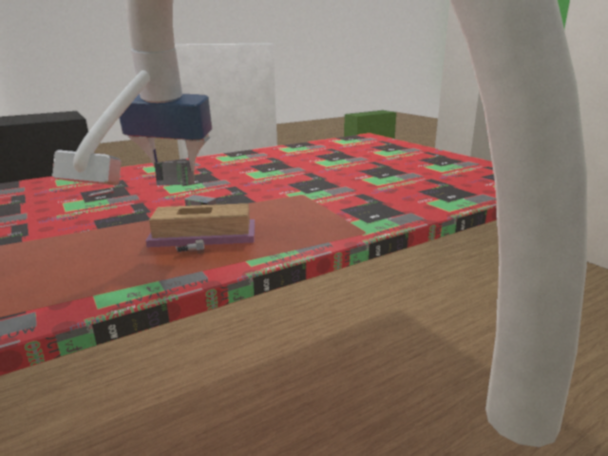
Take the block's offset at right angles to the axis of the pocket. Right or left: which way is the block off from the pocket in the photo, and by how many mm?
Left, 21 mm
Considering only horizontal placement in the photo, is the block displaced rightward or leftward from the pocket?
It's displaced leftward.
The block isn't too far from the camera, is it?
No, it isn't.
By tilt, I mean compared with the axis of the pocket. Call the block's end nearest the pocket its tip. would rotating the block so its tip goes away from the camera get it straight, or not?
yes
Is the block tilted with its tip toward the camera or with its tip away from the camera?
It's tilted 12.1° with its tip toward the camera.
